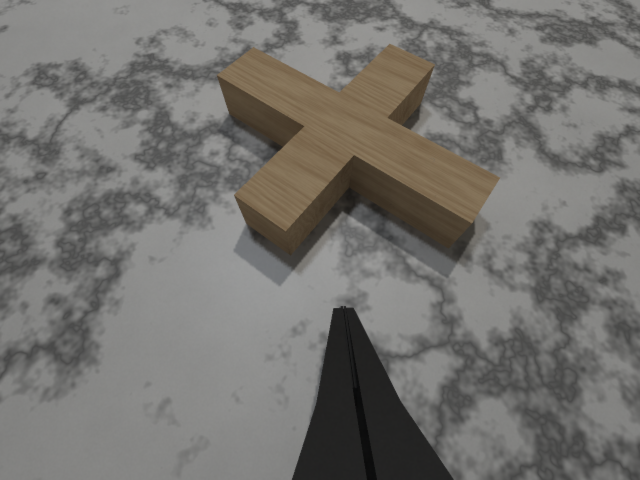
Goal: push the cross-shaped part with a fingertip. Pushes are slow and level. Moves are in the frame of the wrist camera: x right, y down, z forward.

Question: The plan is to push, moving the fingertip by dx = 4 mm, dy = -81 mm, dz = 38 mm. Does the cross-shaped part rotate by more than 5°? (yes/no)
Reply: no
